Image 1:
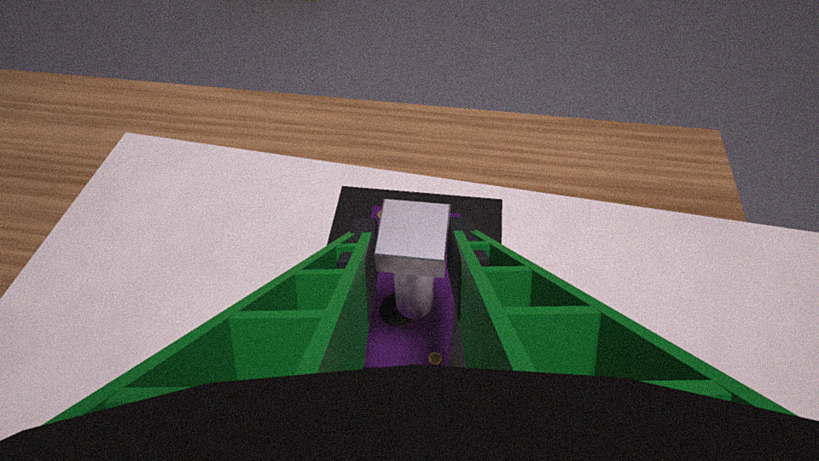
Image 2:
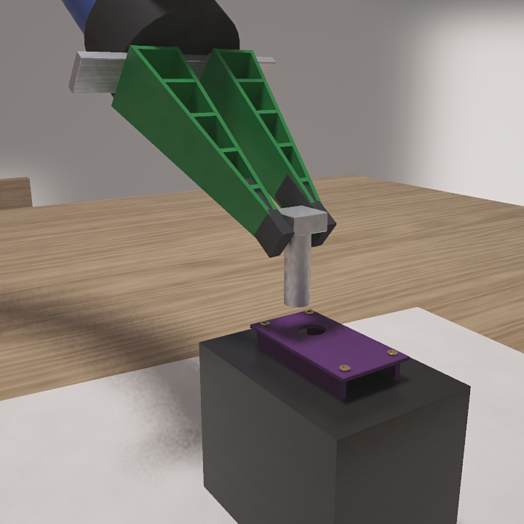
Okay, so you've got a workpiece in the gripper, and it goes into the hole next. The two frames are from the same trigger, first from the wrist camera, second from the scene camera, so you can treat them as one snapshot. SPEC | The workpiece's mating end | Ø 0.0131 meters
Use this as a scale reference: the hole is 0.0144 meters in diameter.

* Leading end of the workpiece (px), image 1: [414, 301]
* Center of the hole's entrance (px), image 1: [397, 309]
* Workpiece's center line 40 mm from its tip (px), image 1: [413, 240]
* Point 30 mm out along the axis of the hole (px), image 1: [394, 271]
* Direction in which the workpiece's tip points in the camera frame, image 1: [0.02, 0.57, 0.82]
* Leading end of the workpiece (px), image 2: [296, 302]
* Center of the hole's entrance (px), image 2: [311, 329]
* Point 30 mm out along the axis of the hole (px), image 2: [312, 272]
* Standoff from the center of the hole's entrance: 15 mm
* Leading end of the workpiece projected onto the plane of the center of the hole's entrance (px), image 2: [296, 330]
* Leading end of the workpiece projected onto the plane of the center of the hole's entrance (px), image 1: [414, 319]

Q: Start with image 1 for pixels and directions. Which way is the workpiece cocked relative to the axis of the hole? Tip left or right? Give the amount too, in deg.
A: 0 degrees

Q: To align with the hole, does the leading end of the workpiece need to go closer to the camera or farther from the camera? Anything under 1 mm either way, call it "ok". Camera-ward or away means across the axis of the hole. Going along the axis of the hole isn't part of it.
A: Farther

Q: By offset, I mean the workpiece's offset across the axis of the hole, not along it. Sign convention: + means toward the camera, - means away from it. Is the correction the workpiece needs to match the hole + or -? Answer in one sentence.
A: The correction is -.
